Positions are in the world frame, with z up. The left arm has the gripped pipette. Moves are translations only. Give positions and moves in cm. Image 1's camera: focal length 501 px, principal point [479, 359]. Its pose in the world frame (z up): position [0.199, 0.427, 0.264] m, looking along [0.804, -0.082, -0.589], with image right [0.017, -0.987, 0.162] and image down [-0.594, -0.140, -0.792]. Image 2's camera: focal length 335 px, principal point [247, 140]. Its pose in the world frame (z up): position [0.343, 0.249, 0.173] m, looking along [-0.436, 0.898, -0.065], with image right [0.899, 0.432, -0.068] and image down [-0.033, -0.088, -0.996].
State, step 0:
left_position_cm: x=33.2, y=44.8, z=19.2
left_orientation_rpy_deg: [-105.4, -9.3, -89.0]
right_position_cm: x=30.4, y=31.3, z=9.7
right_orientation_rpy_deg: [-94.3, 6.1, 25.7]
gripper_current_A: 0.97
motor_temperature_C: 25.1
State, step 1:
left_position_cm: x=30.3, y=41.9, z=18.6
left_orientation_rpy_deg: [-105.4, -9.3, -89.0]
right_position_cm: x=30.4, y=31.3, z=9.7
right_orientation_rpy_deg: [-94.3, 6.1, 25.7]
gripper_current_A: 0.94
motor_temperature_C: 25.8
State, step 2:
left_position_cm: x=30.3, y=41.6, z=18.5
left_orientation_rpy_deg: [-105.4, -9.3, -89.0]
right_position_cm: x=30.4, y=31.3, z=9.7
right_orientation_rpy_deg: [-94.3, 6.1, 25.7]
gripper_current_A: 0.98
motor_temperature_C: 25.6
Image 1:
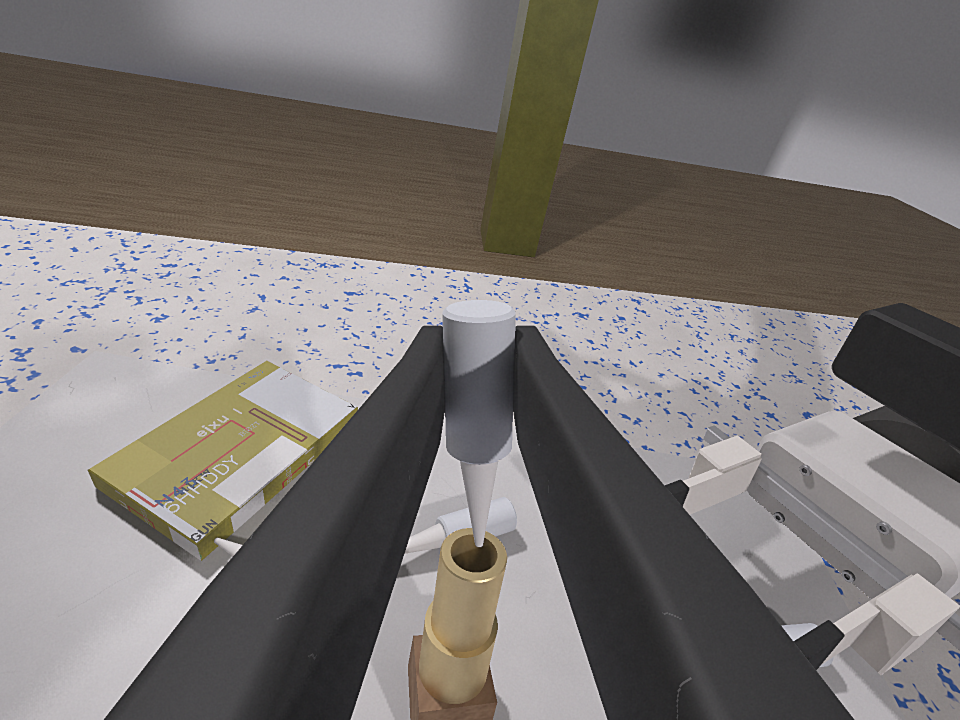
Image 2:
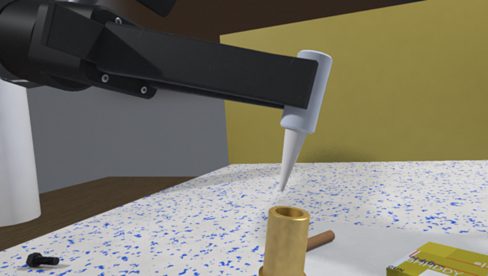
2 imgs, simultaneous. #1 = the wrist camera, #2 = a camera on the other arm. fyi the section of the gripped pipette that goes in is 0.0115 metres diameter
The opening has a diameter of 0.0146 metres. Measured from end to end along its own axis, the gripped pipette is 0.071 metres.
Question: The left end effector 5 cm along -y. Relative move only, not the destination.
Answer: x=0.0, y=-5.0, z=0.0
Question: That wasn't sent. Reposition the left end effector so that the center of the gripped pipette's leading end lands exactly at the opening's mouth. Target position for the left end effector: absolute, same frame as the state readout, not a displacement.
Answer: x=30.7, y=41.6, z=17.4
